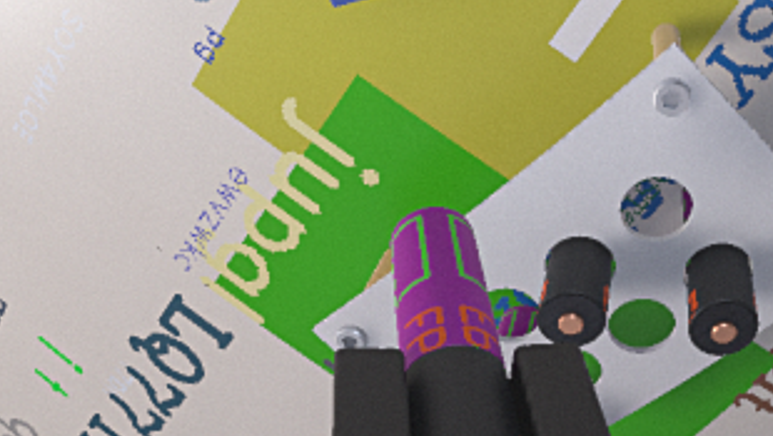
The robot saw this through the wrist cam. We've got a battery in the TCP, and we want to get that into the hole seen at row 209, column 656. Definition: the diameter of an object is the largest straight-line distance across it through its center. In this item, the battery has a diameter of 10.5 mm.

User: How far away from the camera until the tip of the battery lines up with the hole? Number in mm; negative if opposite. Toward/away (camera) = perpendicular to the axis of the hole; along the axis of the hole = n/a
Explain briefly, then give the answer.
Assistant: Tip at [432, 240], hole at [656, 209]
Gap along the axis ≈ 30.0 mm
Pushed straight in, it lands at [476, 143]
Its miss has a component of 35.6 px nearer to the camera
Scale that way ≈ 5.74 px/mm
Offset = 35.6 / 5.74 = 6.2 mm
Answer: 6.2
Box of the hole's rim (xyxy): [620, 176, 693, 241]
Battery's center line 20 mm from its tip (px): [448, 341]
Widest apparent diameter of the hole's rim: 74 px
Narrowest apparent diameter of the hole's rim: 64 px
